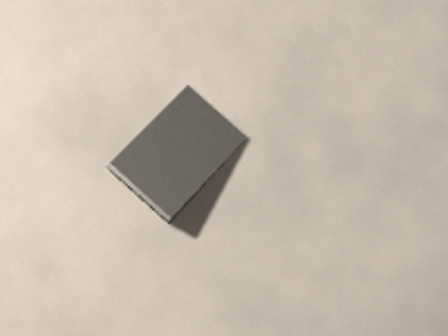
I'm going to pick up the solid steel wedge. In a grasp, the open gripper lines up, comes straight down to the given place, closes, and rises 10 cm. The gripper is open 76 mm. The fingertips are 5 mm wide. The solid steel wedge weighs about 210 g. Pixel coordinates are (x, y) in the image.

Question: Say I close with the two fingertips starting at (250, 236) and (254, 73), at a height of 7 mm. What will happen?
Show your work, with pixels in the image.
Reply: Way in: clear.
Between the pads: nothing. They close 5 mm short of it.
Answer: The fingers miss it, and close on air.
